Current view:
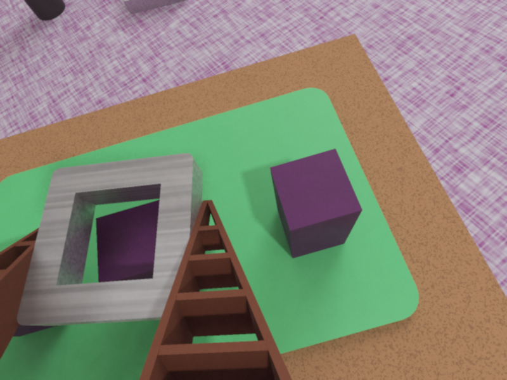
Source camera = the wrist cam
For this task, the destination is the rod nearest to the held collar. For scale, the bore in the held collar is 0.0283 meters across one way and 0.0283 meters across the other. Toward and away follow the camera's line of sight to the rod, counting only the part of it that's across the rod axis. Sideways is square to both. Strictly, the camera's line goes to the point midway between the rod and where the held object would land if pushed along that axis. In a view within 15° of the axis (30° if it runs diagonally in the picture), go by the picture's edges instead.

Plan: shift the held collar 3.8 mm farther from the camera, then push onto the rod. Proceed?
No. Turn the held collar 12 deg counterclockwise, as seen from its rear end. Then make that move, and slide it straight on.
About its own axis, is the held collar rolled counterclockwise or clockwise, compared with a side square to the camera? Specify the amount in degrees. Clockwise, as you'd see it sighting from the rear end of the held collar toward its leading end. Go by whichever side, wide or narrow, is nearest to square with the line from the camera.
29 deg counterclockwise
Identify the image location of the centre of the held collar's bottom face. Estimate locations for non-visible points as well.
(129, 241)
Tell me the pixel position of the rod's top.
(130, 240)
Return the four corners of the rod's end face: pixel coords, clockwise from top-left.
(95, 218), (160, 199), (169, 265), (98, 285)
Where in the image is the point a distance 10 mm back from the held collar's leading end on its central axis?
(112, 233)
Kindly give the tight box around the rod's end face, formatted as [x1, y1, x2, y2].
[95, 199, 169, 285]
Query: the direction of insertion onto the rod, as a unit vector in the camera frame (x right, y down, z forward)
[0.13, 0.40, 0.91]
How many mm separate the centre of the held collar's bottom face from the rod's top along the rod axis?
6.5 mm
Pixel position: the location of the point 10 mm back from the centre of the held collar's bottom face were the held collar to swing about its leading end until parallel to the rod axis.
(113, 233)
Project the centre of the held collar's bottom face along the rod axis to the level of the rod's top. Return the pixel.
(138, 246)
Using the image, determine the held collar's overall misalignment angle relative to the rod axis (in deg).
1
